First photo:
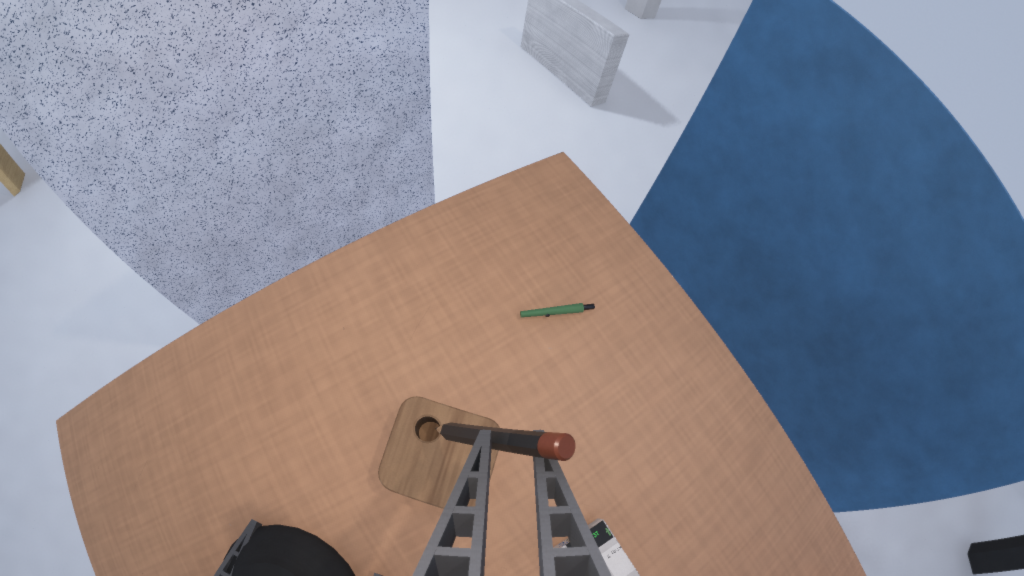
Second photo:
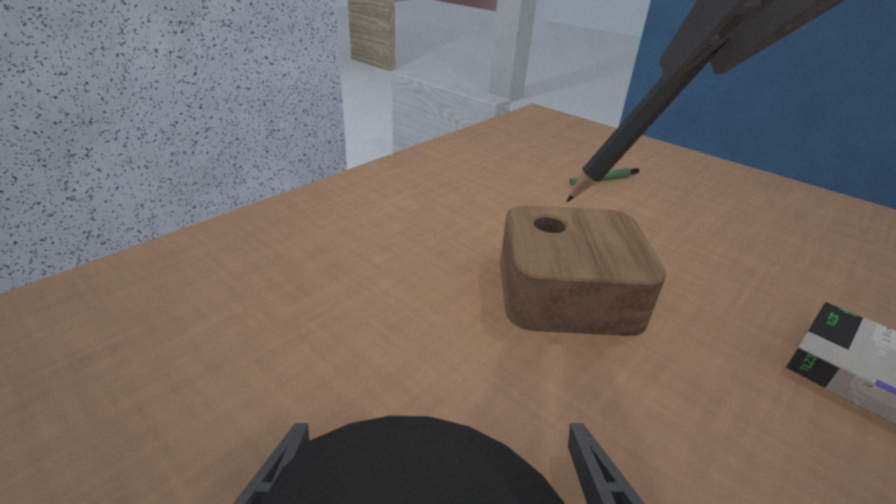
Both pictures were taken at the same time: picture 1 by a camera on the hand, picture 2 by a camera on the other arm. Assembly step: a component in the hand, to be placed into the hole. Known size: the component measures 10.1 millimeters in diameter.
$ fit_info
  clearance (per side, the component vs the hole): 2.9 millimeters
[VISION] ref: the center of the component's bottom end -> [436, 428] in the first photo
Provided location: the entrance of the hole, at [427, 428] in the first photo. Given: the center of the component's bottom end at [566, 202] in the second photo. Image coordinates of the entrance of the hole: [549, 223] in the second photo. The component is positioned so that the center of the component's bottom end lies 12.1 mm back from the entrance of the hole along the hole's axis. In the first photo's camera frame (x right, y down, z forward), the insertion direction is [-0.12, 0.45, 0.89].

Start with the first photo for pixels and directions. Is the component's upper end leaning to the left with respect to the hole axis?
no

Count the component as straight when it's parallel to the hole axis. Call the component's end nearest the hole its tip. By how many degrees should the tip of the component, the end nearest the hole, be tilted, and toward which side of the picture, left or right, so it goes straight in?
27° to the right

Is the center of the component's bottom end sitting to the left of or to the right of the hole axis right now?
right

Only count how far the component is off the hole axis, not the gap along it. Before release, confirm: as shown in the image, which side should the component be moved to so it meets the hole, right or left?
Left

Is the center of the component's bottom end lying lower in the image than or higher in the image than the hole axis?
lower

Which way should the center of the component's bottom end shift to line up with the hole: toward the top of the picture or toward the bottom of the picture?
up

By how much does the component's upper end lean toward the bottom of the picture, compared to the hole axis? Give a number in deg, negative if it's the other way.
9
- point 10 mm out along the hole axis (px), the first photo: [426, 426]
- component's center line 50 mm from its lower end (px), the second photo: [642, 116]
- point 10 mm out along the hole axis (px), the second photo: [553, 205]
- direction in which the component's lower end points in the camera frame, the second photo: [-0.52, 0.69, 0.51]
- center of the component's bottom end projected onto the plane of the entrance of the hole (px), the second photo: [562, 223]
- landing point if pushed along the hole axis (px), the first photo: [437, 431]

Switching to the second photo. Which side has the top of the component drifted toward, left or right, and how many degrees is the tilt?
Right, 28°

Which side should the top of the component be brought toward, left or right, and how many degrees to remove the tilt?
Left, 28°
